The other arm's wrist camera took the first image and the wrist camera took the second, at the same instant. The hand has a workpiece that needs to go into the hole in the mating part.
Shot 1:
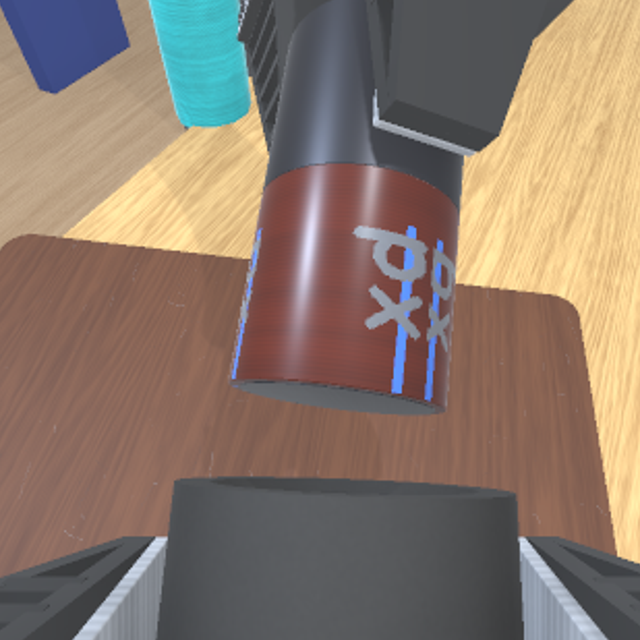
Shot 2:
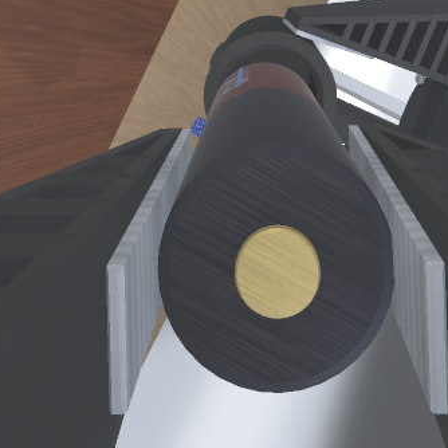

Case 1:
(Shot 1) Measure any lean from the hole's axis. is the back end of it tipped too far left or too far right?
right

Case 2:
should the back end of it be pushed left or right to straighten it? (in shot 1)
left

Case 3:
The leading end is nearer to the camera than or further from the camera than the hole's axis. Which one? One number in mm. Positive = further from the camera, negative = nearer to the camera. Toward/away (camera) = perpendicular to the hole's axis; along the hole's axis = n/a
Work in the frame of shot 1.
2

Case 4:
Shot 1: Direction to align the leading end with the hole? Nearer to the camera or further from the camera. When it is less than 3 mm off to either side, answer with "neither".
neither
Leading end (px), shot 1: [336, 400]
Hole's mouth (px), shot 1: [344, 484]
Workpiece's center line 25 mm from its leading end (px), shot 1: [355, 249]
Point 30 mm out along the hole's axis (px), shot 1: [350, 286]
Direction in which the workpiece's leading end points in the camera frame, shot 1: [-0.12, 0.96, -0.27]
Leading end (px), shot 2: [264, 115]
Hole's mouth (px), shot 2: [270, 97]
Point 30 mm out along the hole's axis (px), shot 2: [271, 140]
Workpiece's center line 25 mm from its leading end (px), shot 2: [267, 150]
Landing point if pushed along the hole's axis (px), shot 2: [264, 100]
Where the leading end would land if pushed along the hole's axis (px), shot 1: [333, 483]
